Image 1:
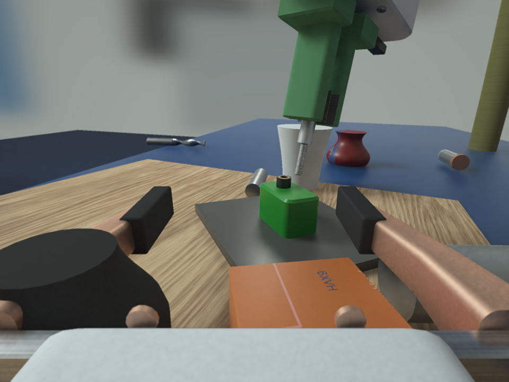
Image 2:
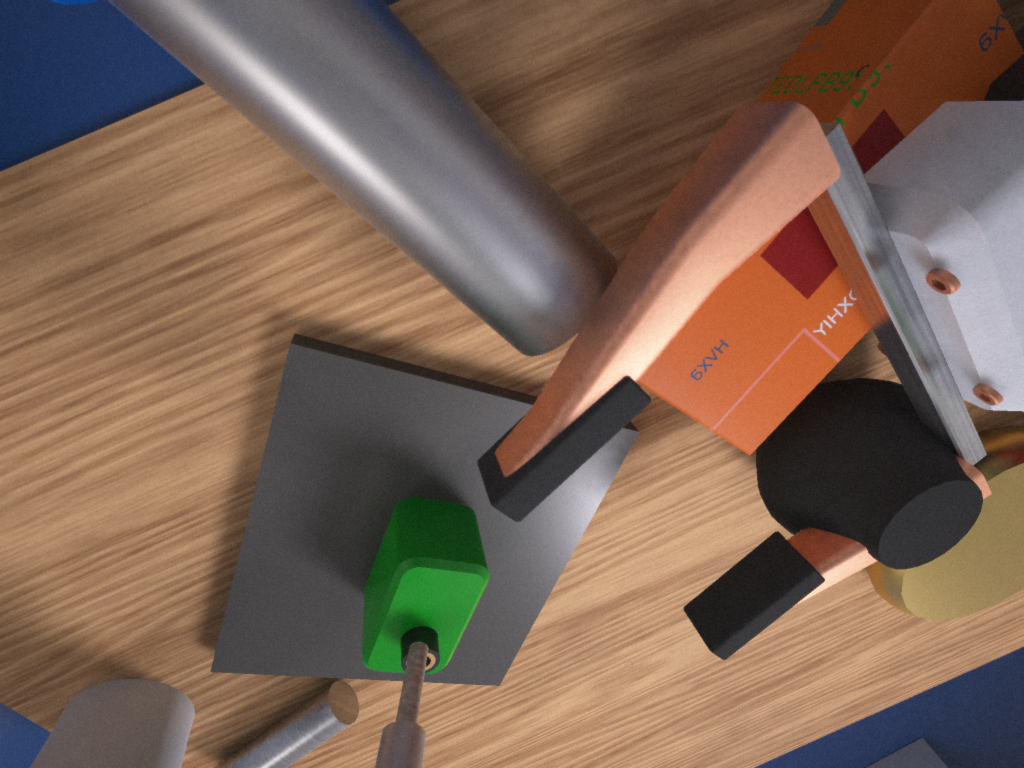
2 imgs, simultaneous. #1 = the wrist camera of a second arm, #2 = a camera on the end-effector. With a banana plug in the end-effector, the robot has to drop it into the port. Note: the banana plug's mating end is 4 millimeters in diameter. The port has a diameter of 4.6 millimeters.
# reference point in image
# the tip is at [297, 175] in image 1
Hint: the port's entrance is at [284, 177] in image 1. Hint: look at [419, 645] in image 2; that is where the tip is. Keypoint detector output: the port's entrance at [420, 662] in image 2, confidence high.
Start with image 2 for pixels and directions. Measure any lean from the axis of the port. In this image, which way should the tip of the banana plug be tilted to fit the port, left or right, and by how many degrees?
Left, 12.0 degrees

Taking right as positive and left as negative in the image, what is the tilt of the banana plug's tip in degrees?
12.0°

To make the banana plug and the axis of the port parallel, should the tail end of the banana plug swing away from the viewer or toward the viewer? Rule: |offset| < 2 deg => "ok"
ok

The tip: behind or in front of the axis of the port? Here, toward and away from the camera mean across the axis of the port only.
In front

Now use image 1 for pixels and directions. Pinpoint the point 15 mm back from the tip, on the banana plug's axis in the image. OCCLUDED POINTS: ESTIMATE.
[303, 148]

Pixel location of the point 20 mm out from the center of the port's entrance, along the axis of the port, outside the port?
[285, 143]

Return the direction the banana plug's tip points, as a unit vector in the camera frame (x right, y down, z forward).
[-0.18, 0.97, 0.16]

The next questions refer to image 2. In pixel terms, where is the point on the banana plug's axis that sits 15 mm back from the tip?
[407, 717]

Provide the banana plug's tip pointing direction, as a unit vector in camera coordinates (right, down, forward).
[0.00, -0.45, 0.89]

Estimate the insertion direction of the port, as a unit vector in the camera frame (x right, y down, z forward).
[-0.21, -0.45, 0.87]

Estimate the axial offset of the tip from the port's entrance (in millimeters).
3

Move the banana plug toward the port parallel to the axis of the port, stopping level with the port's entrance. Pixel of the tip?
[418, 632]

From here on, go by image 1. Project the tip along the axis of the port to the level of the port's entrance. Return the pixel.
[297, 180]
